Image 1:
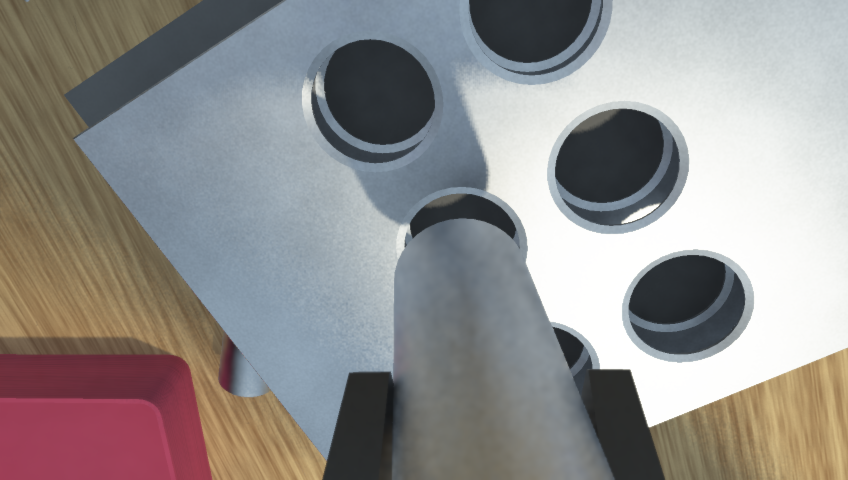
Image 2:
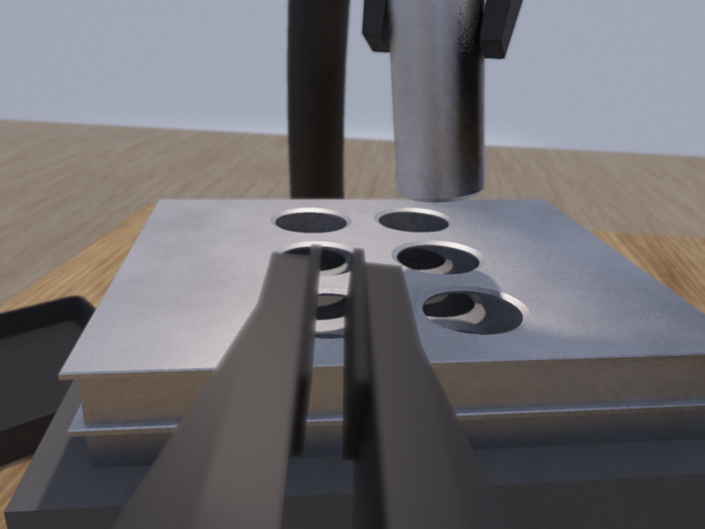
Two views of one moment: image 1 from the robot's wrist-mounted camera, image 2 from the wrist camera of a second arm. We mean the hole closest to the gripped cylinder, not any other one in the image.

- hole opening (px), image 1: (461, 249)
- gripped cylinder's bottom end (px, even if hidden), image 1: (460, 277)
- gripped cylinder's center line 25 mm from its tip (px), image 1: (471, 334)
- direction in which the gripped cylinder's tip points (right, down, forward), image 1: [-0.04, -0.38, 0.92]
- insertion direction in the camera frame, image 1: [0.06, -0.41, 0.91]
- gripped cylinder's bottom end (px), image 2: (440, 192)
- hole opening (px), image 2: (438, 256)
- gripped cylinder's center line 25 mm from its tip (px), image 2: (438, 116)
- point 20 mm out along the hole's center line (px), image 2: (442, 201)
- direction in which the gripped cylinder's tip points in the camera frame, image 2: [0.07, 0.93, 0.36]
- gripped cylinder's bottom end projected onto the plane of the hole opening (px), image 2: (434, 260)
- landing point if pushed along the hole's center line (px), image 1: (462, 234)
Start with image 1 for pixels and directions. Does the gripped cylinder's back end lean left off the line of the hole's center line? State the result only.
no
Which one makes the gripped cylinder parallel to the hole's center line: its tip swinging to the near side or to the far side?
near side
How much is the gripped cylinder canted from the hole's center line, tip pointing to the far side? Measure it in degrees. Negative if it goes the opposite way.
2
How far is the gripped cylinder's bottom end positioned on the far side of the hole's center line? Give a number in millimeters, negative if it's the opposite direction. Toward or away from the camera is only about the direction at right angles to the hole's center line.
-4.1
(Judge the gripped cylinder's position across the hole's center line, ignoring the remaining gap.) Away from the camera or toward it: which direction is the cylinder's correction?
Away from the camera.
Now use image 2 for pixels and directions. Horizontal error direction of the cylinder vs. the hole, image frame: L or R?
L
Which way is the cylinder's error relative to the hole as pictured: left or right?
Left
